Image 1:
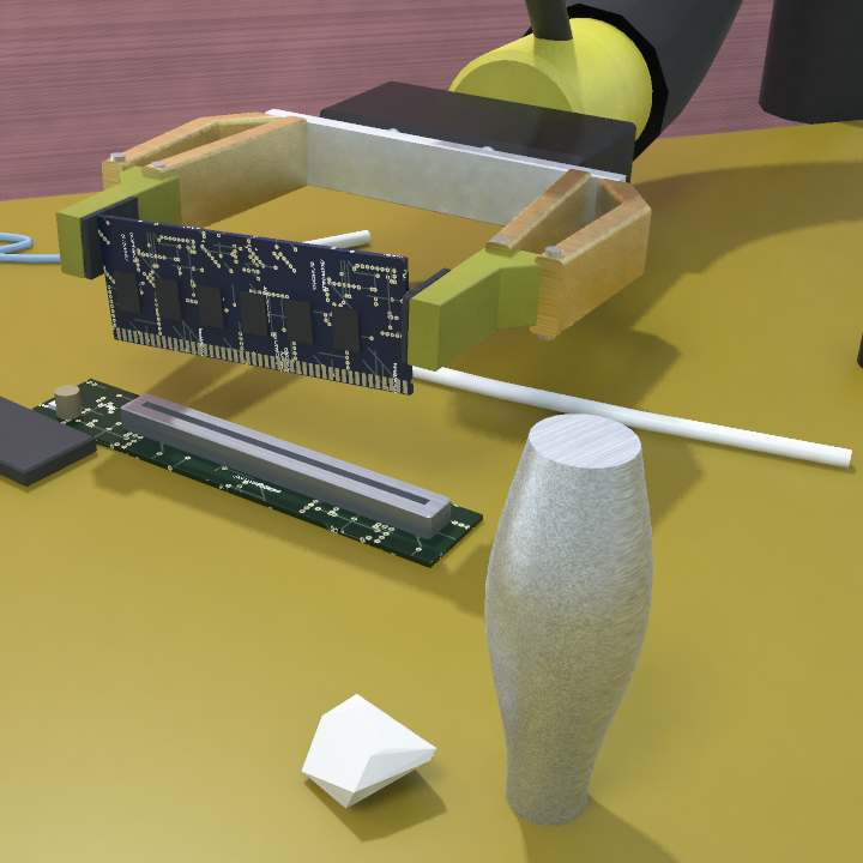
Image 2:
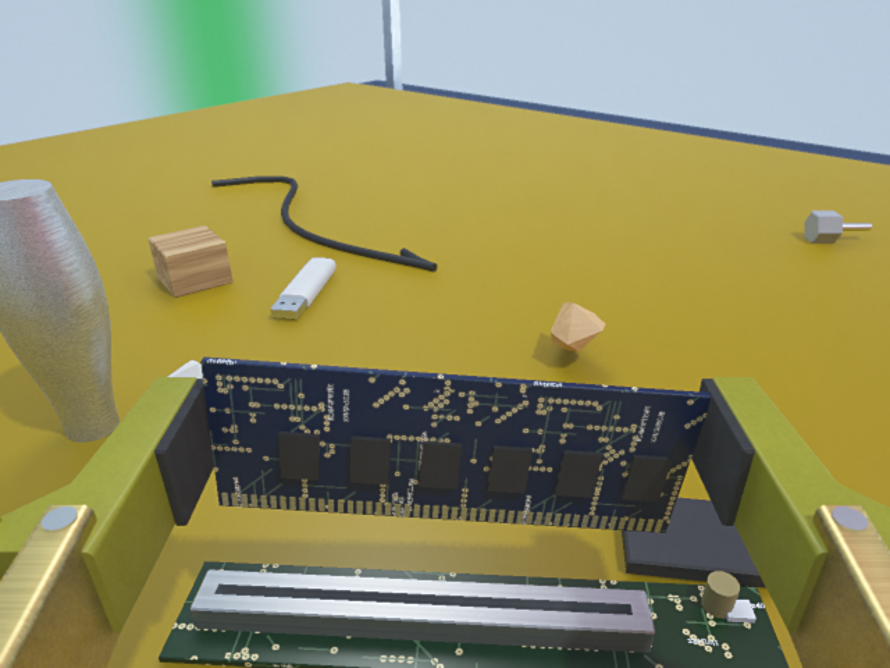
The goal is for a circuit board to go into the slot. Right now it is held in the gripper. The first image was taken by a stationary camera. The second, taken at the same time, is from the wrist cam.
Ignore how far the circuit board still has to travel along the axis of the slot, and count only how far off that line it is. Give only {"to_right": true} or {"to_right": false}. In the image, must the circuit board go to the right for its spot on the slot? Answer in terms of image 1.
{"to_right": true}
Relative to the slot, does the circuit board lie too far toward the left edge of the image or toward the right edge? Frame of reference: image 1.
It lies too far toward the left edge.
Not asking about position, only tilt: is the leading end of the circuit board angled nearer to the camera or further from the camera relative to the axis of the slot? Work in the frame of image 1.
nearer
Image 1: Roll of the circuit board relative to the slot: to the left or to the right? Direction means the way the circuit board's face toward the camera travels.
right
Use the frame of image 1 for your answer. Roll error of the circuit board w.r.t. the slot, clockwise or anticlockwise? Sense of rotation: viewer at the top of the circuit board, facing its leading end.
anticlockwise
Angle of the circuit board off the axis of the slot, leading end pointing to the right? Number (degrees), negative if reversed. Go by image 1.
3.8
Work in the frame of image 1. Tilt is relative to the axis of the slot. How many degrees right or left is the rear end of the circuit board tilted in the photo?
3.8° left.
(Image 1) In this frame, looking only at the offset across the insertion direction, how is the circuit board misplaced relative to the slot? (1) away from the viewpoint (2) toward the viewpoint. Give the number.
1
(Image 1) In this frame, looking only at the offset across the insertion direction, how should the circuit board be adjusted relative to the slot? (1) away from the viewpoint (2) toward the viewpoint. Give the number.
2
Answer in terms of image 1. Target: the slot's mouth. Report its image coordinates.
(277,450)
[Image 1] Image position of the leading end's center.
(255,365)
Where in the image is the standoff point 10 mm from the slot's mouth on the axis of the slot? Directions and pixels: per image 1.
(277,418)
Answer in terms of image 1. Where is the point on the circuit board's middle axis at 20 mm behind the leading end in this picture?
(248,295)
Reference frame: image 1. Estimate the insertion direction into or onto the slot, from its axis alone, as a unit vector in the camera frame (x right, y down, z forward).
[-0.04, 0.88, 0.48]
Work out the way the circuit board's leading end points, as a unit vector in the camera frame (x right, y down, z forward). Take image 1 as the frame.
[0.03, 0.90, 0.44]
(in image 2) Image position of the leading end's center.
(445,517)
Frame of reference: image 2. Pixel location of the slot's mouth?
(420,599)
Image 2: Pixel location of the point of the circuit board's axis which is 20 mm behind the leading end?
(453,444)
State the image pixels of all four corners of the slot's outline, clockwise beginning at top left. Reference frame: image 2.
(223,584), (625,603), (627,614), (219,594)
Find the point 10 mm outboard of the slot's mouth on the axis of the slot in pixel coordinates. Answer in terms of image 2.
(419,569)
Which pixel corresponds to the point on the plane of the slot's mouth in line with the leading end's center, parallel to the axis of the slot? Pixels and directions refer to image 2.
(446,595)
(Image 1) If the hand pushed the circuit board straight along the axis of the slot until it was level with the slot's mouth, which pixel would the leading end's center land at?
(257,446)
